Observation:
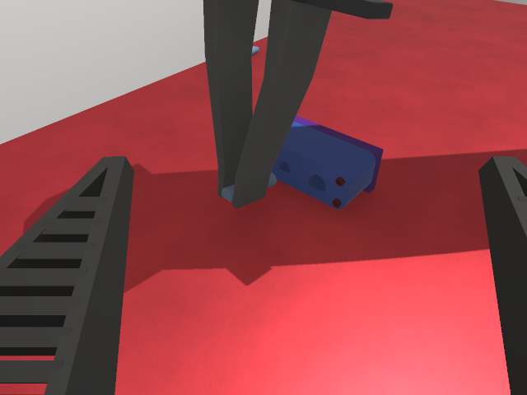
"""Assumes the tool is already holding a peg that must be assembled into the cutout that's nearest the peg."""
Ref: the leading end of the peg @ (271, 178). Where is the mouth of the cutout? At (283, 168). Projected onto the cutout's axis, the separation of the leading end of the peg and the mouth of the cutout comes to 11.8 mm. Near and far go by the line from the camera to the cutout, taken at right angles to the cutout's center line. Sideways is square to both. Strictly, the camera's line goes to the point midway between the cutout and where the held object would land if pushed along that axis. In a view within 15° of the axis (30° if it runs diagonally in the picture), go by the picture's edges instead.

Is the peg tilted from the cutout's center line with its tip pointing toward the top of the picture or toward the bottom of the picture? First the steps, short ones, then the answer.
Tip at (271, 178)
30 mm back along its center line: (237, 191)
If it were straight, that would be at (240, 200)
The difference has a component of 9.0 px toward the top of the picture
At about 1.63 px/mm, that's 9.0 / 1.63 = 5.5 mm
Its tail end leans asin(5.5 / 30) = 11° that way, so its tip points toward the bottom of the picture
Answer: down
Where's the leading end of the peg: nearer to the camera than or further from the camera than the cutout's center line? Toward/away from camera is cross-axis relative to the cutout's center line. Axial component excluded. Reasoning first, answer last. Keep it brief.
Tip at (271, 178), cutout at (283, 168)
Gap along the axis ≈ 11.8 mm
Pushed straight in, it lands at (282, 171)
Its miss has a component of 2.8 px further from the camera
Scale that way ≈ 0.98 px/mm
Offset = 2.8 / 0.98 = 2.9 mm
Answer: further
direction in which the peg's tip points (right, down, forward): [0.71, -0.29, 0.64]
